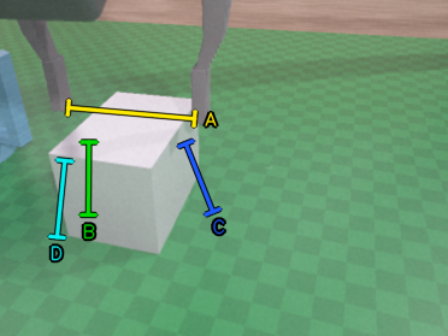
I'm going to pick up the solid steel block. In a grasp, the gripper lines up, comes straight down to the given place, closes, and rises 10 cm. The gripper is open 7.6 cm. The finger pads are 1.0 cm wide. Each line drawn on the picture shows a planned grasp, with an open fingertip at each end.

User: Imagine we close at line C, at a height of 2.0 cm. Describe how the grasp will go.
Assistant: It slips out as the fingers close.
